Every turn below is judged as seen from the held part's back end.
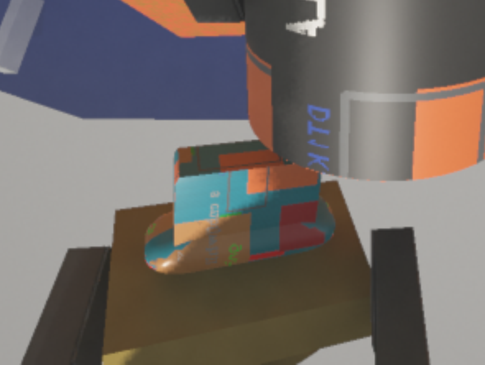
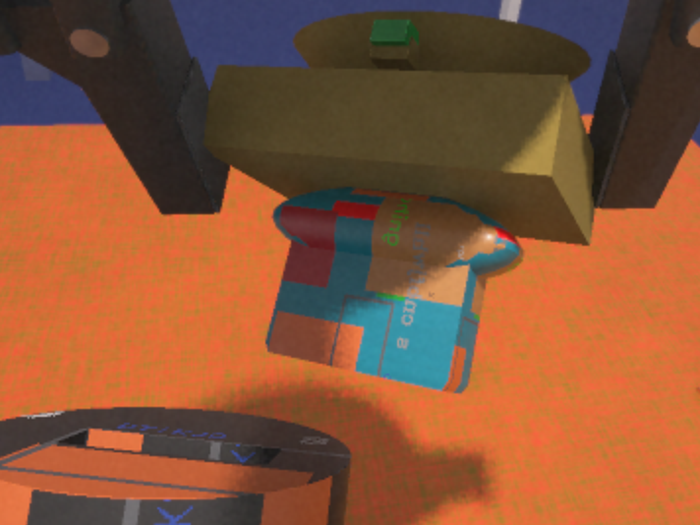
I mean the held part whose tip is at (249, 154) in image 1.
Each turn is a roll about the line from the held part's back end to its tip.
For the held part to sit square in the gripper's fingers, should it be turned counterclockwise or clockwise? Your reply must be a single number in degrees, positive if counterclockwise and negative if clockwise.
20
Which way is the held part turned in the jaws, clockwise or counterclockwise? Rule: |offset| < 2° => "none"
clockwise
